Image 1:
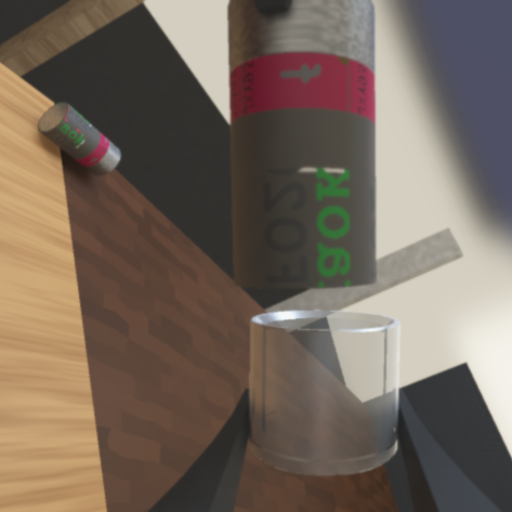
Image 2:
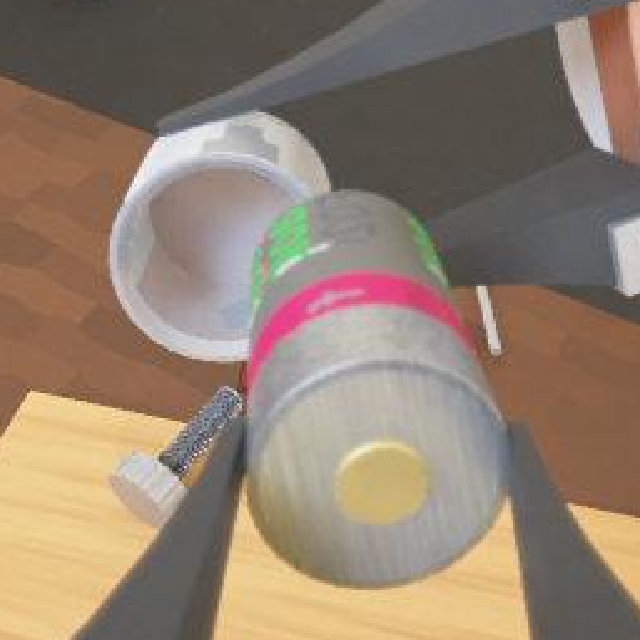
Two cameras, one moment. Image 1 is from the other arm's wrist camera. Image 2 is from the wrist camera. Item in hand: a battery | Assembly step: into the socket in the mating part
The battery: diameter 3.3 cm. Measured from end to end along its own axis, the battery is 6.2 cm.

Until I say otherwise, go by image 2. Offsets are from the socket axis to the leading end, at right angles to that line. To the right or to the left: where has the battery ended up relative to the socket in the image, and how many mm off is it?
To the right, 21.7 mm

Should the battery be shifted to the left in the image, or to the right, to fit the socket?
It should be shifted to the left.
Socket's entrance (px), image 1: x=325, y=318
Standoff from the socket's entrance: 11.2 mm
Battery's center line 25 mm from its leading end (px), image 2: x=356, y=343

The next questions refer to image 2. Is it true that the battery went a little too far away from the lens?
No

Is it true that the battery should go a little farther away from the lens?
Yes
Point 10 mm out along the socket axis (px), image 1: x=325, y=283
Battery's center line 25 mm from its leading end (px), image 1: x=303, y=175
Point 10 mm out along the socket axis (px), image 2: x=220, y=281
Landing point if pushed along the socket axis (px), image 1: x=304, y=330

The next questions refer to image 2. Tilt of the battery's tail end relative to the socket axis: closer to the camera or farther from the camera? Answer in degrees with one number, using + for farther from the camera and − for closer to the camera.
1

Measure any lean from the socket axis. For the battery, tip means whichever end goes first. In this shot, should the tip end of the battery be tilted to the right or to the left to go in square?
It should be tilted to the right.

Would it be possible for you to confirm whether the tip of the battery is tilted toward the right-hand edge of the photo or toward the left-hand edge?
It is tilted toward the left-hand edge.
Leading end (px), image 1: x=305, y=283
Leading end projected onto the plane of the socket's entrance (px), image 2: x=342, y=254
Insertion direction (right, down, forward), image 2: [-0.10, -0.28, 0.96]
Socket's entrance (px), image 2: x=223, y=260
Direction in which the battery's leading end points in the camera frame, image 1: [0.01, 1.00, 0.06]
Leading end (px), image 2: x=344, y=278

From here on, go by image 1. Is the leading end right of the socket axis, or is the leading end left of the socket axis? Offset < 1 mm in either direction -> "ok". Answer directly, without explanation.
Left

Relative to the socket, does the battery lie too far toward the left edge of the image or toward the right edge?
It lies too far toward the left edge.
